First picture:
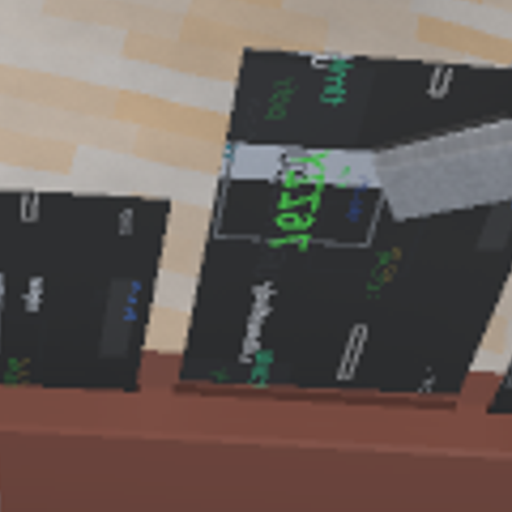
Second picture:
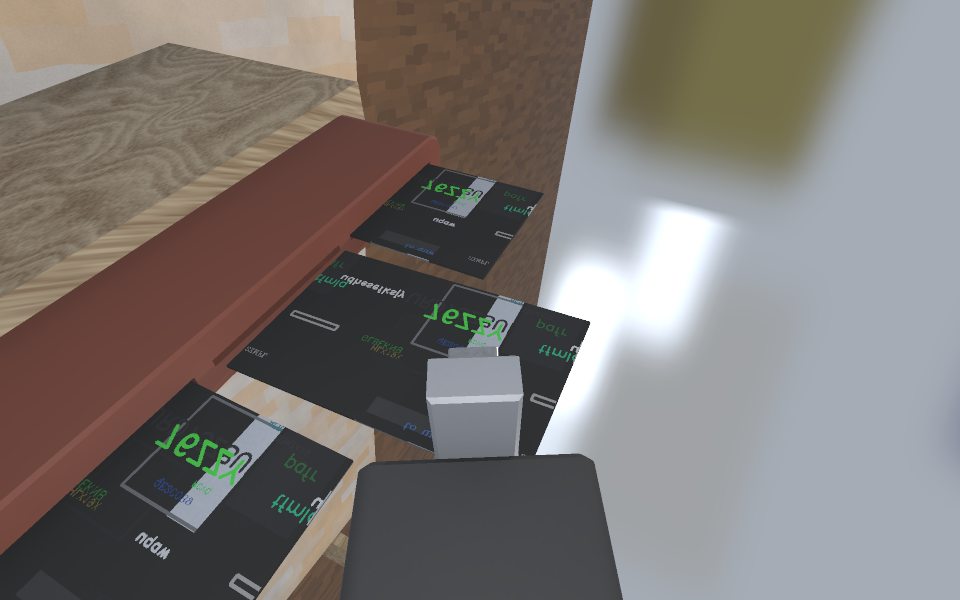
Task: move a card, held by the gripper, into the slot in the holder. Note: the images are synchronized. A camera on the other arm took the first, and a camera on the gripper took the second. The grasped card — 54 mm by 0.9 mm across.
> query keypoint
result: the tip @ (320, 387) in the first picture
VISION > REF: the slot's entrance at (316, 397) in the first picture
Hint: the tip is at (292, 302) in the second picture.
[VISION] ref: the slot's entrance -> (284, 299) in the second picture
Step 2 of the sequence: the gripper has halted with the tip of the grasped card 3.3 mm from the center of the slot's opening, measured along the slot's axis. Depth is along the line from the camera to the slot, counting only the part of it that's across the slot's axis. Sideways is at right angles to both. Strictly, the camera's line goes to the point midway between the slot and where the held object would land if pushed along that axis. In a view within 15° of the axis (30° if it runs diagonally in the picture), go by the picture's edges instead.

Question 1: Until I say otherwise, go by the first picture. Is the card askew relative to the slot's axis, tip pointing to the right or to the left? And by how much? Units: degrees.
0°
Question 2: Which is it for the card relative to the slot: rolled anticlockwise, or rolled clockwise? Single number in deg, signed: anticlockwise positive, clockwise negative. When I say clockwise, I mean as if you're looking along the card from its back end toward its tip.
0
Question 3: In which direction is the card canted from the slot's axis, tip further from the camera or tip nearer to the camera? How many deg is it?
Further, 2°
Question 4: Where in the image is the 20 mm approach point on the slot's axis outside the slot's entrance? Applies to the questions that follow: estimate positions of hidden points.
(338, 331)
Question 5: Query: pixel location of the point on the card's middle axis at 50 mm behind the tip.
(374, 215)
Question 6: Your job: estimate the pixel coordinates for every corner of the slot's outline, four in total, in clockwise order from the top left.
(172, 383), (455, 400), (457, 411), (172, 394)
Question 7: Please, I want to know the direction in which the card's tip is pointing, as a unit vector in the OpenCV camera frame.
[0.00, 0.51, 0.86]
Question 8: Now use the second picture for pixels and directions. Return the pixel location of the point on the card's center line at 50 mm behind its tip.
(435, 351)
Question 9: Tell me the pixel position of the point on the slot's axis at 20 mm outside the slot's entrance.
(336, 319)
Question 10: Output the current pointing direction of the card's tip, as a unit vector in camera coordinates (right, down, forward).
[-0.91, -0.27, 0.31]
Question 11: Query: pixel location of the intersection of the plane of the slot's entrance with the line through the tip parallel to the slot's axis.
(283, 299)
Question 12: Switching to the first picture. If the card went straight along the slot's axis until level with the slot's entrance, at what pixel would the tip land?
(316, 397)
